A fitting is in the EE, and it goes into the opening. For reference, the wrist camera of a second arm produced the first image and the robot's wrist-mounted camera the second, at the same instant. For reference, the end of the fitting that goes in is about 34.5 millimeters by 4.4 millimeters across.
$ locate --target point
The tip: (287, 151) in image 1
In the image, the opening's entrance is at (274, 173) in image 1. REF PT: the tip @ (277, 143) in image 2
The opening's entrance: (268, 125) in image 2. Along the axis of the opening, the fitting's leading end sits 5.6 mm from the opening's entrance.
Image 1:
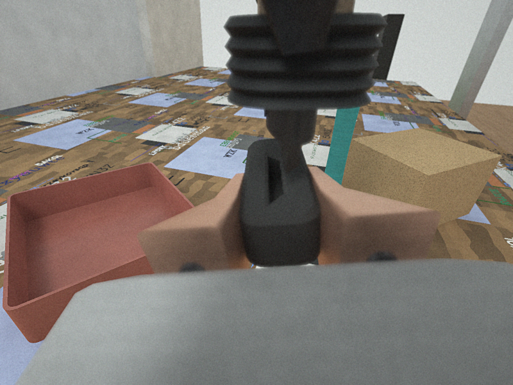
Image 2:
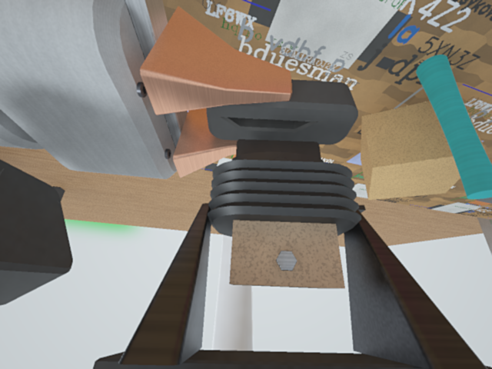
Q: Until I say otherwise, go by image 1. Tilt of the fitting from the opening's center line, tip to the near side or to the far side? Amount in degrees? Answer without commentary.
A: 0 deg
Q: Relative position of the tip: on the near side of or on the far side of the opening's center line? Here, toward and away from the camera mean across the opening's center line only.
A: Far side
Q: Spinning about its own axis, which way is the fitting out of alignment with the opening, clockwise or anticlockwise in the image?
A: It's out anticlockwise.
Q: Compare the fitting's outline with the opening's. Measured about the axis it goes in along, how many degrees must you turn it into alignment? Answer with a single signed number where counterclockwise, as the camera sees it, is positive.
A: -2 degrees
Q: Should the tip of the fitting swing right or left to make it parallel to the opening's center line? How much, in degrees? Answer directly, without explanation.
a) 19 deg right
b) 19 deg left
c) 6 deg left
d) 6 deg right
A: d
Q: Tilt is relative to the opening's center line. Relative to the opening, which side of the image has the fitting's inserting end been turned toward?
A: Left
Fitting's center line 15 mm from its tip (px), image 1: (290, 105)
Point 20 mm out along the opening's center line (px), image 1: (269, 113)
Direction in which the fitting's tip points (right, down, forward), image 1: [0.01, 0.85, 0.52]
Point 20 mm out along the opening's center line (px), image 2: (270, 162)
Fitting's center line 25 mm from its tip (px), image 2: (278, 197)
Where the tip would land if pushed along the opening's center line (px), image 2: (276, 134)
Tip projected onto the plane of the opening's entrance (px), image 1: (288, 166)
